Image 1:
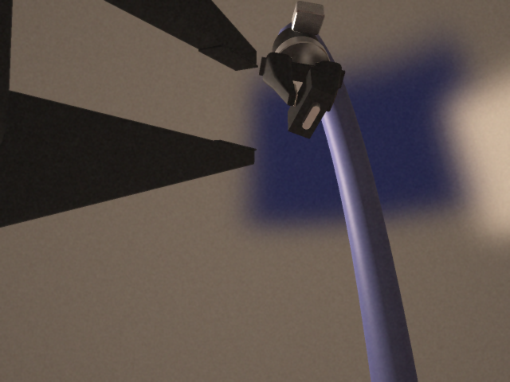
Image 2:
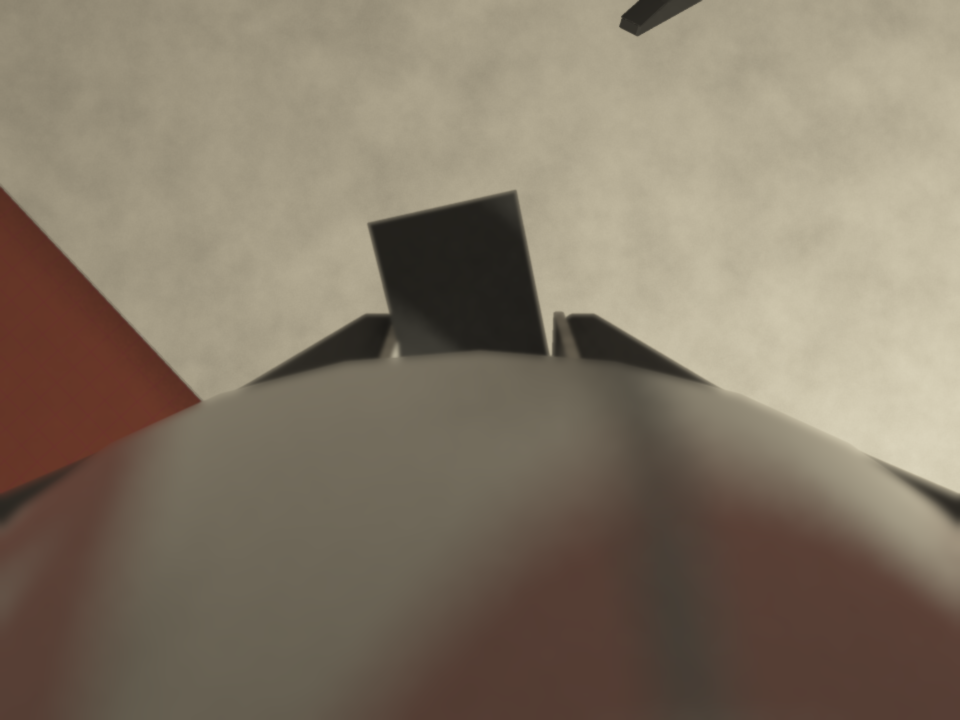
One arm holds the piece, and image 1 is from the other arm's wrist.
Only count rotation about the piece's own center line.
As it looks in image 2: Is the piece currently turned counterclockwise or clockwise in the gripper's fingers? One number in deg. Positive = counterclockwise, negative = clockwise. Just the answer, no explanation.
12.3
